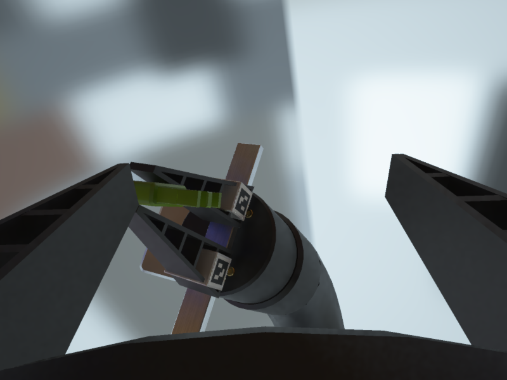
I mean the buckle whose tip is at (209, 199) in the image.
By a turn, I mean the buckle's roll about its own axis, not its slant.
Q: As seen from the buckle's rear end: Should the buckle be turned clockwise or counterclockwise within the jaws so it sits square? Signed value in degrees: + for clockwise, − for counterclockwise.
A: -19
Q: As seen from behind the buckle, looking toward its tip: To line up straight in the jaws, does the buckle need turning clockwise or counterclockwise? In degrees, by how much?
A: Counterclockwise, 19°
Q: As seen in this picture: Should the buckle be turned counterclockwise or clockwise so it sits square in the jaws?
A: Clockwise
